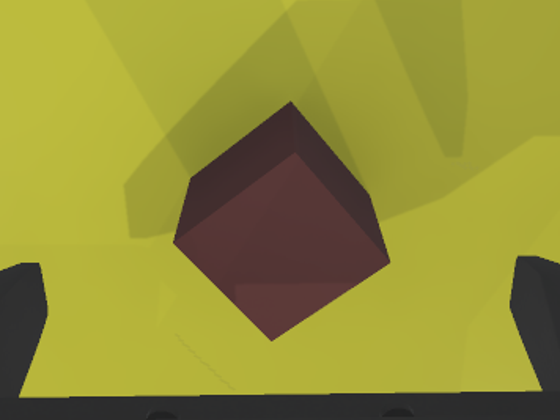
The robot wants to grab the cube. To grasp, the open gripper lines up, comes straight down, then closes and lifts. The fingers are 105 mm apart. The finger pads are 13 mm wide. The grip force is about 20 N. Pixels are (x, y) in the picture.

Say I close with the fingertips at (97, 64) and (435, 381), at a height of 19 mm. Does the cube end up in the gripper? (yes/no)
yes
